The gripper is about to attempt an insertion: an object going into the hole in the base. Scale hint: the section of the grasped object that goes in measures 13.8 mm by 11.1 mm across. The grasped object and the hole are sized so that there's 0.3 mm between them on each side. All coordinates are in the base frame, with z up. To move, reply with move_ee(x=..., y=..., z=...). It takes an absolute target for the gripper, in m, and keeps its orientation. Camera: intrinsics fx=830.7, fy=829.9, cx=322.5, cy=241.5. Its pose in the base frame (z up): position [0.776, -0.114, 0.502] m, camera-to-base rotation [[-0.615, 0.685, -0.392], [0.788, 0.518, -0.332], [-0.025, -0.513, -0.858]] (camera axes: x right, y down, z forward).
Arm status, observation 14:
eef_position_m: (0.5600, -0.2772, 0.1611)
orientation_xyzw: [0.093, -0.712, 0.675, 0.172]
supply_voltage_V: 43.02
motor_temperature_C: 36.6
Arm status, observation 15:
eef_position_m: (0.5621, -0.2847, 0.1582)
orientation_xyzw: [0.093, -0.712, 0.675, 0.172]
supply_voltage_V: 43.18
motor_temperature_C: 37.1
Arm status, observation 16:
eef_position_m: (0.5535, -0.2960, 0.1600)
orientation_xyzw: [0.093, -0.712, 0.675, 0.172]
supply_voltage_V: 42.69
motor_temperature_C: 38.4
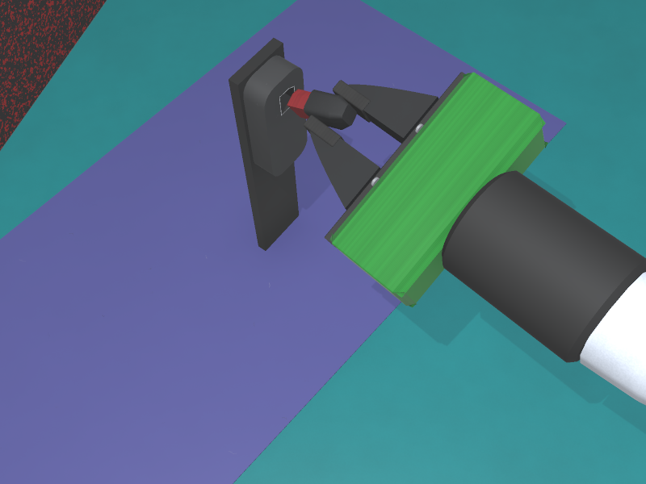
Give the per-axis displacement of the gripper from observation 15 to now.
(-0.0086, -0.0113, 0.0018)
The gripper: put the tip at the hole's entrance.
move_ee(x=0.5534, y=-0.3034, z=0.1569)
